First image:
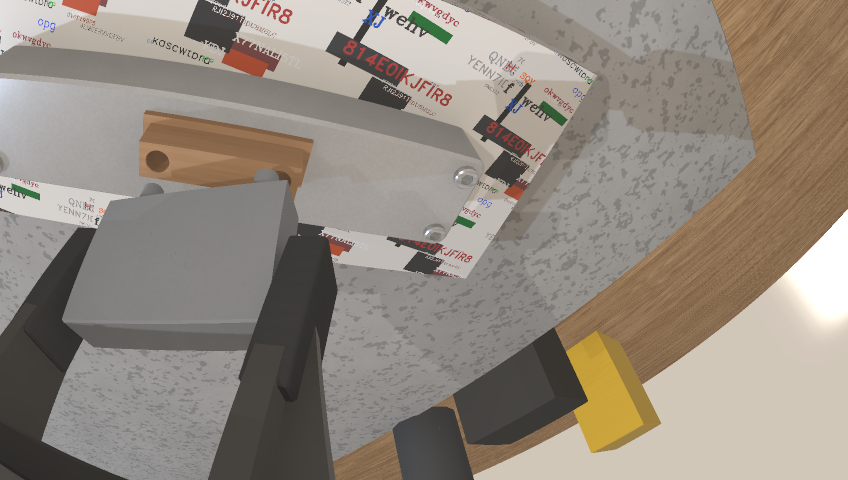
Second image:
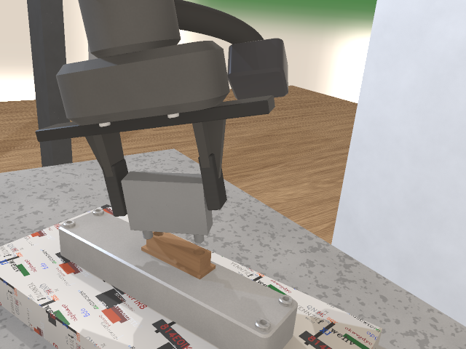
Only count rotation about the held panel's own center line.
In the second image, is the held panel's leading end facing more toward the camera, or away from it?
away
